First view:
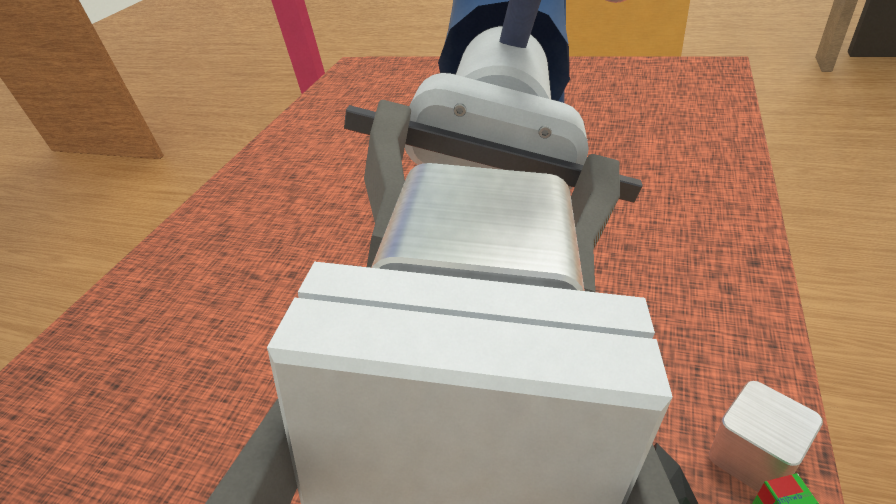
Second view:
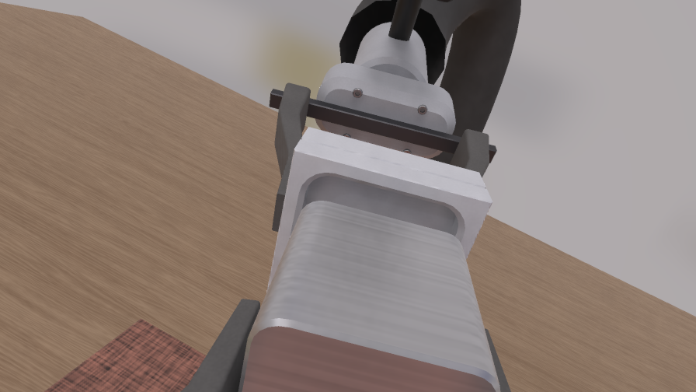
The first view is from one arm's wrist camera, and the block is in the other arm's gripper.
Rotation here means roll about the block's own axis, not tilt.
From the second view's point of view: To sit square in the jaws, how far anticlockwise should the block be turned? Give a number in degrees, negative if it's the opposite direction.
10
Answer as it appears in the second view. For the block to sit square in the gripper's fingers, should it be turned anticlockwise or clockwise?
anticlockwise
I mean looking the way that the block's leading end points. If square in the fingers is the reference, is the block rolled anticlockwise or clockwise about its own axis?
clockwise
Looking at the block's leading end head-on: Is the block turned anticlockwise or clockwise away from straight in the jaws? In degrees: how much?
10 deg anticlockwise
